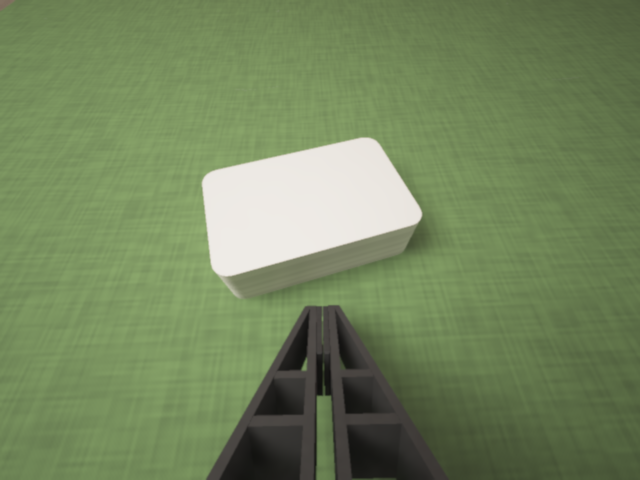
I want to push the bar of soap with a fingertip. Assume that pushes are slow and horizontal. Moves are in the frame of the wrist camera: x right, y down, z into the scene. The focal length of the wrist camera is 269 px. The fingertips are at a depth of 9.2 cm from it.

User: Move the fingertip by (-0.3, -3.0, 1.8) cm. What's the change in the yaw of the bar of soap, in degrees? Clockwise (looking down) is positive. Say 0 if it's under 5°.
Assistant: 0

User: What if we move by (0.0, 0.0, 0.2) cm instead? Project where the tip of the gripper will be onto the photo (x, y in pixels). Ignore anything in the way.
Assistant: (322, 322)

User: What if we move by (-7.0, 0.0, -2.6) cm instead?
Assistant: (34, 357)
